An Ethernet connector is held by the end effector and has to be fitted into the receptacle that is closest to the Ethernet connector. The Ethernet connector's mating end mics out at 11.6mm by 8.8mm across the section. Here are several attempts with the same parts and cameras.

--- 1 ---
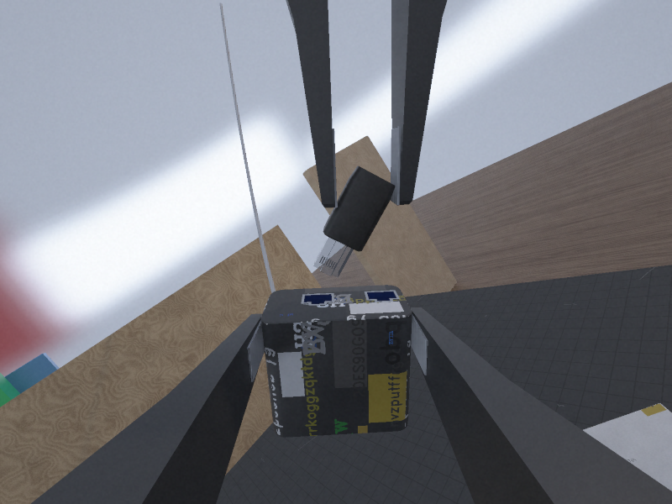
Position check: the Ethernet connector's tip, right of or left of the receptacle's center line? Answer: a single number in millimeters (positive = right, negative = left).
+4
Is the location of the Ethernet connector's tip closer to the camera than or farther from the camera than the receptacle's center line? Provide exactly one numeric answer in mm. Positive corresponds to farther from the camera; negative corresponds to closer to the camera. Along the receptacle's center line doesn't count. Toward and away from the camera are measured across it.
0

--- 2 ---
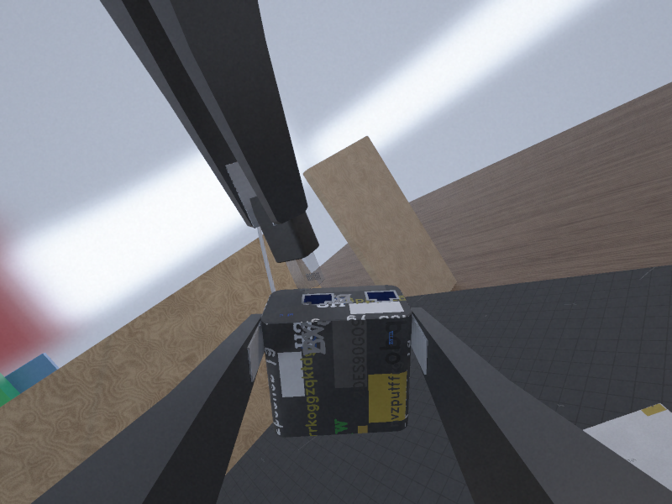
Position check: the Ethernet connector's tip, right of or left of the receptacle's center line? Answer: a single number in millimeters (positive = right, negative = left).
-3
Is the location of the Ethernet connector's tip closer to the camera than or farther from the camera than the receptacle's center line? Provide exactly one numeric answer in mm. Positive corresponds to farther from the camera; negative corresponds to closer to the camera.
+4

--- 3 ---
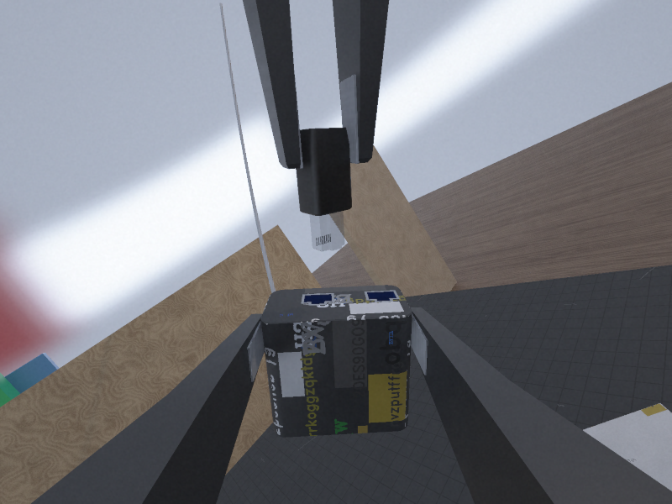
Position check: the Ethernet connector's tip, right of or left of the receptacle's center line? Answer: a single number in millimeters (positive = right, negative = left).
+6
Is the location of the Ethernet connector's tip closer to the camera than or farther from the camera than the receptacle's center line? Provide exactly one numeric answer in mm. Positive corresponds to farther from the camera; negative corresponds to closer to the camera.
-5

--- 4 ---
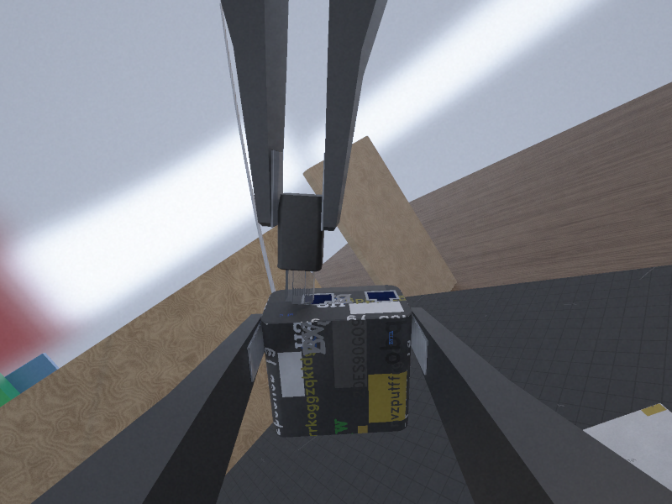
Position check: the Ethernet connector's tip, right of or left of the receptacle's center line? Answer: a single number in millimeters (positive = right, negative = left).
-8
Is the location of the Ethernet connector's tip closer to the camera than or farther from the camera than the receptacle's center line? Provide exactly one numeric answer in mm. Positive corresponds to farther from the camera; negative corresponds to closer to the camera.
-4

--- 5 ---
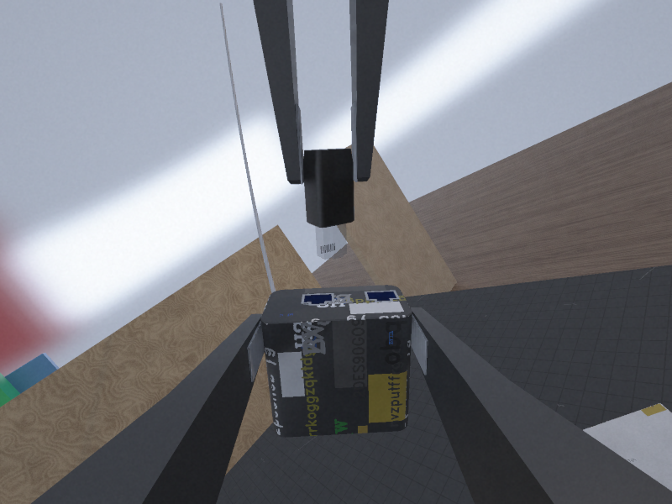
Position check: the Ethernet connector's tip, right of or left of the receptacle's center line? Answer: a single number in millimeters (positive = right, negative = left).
+7
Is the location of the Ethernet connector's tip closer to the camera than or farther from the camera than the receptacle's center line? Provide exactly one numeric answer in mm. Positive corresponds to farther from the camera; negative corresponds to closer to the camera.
+5

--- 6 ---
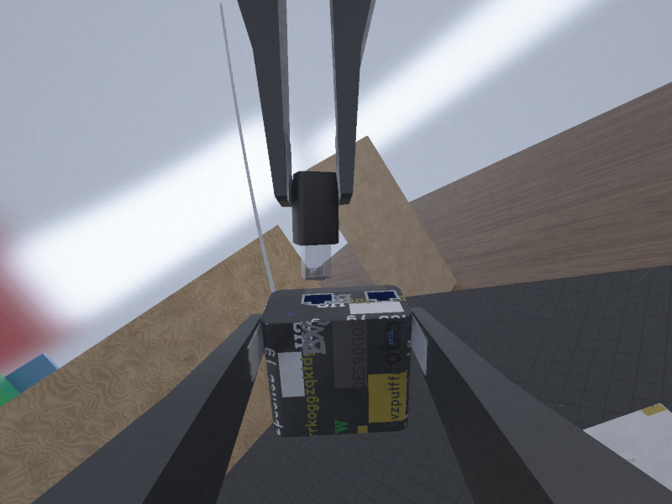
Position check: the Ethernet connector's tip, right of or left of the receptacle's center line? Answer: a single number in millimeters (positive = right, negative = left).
0
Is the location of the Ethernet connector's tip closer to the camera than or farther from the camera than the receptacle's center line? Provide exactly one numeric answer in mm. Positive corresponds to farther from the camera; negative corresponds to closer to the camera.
0

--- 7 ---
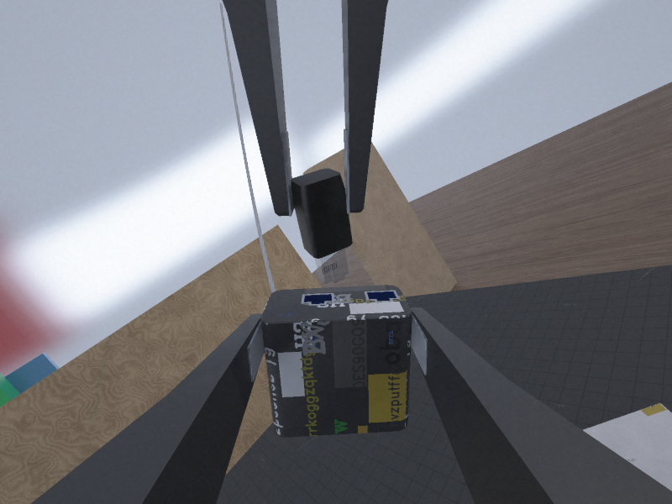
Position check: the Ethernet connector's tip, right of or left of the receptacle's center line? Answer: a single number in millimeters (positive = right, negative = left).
+7

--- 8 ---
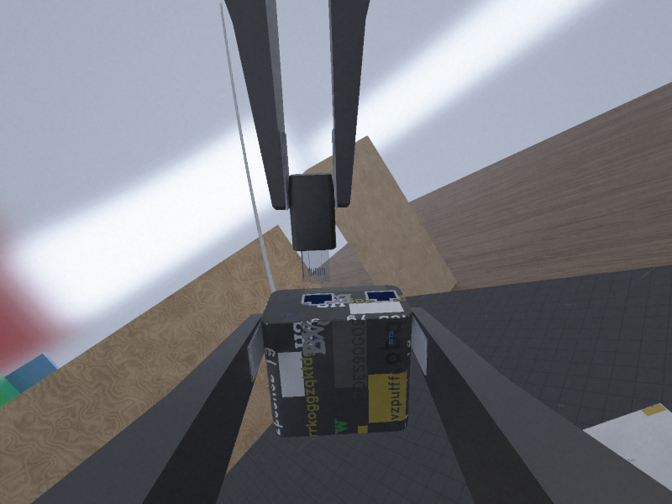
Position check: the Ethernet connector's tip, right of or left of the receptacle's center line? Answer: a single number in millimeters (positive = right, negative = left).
0
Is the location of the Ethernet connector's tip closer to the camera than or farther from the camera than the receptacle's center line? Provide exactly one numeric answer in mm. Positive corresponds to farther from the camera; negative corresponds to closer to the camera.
0
